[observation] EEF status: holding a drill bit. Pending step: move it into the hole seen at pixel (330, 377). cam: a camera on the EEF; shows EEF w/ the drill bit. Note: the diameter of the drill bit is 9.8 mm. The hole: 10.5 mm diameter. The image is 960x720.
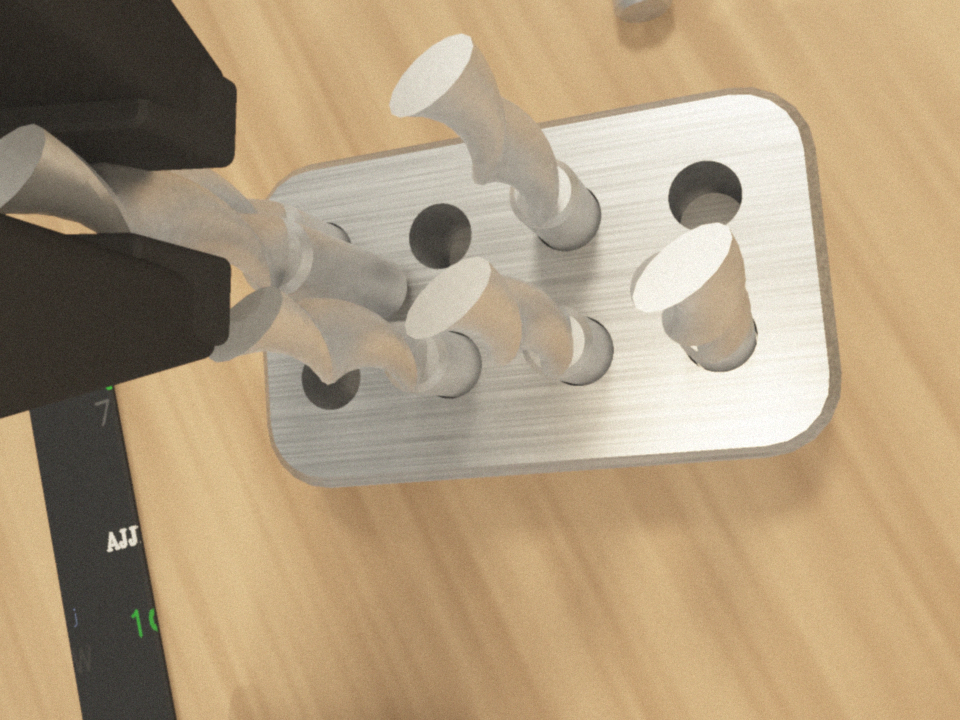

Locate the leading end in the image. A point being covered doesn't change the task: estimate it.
[379, 288]

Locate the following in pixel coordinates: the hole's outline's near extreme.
[359, 384]

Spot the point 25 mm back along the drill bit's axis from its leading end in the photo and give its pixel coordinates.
[309, 267]

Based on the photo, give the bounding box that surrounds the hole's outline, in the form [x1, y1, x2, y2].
[301, 345, 360, 410]

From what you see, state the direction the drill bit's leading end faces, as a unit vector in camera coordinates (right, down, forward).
[0.26, 0.04, 0.96]

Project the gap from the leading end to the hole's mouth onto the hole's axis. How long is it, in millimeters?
2 mm

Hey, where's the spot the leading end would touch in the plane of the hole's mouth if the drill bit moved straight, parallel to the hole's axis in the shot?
[384, 290]

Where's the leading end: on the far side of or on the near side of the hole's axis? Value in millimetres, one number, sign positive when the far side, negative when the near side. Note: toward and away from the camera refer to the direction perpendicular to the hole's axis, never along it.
-6

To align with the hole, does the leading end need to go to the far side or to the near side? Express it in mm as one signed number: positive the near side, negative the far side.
-6

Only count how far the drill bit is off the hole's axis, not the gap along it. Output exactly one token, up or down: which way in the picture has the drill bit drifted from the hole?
up

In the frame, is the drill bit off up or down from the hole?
up

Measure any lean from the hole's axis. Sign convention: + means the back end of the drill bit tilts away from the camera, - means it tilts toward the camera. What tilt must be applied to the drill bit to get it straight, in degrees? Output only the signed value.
+2

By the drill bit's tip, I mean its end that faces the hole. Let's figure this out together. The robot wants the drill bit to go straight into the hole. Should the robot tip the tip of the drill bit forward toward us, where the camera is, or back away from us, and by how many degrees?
Forward toward us, 2 degrees.

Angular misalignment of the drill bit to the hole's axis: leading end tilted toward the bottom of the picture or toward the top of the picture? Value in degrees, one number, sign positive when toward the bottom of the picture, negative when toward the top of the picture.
-1

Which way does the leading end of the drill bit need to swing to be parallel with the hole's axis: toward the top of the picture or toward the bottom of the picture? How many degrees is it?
1° down

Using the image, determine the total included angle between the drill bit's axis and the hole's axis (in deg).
3
